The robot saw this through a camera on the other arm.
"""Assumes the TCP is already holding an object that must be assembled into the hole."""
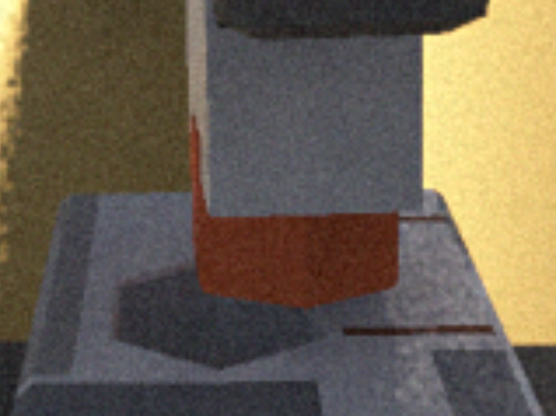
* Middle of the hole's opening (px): (217, 307)
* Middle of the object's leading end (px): (292, 274)
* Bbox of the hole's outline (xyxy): [115, 260, 322, 363]
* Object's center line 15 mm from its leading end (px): (288, 52)
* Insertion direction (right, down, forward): [0.04, 0.96, 0.28]
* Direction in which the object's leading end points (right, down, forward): [0.03, 0.99, 0.13]
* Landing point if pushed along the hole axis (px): (292, 299)
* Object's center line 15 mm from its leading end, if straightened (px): (290, 60)

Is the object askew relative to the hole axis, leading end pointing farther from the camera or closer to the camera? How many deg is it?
Closer, 9°

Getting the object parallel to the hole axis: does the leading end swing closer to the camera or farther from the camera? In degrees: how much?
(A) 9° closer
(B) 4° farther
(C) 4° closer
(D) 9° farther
D

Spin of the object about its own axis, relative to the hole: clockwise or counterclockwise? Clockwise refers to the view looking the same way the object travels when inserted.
Counterclockwise

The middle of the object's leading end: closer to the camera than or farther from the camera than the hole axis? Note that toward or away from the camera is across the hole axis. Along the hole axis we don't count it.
Farther

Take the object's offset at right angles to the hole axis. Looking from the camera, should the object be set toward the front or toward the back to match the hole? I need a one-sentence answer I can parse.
It should be set toward the front.

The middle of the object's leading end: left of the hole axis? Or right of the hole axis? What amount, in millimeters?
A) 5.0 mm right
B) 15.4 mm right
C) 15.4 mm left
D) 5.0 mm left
A

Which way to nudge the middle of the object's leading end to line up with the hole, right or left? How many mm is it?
Left, 5.0 mm

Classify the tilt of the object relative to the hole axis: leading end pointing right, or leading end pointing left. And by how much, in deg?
0°
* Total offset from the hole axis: 5.2 mm
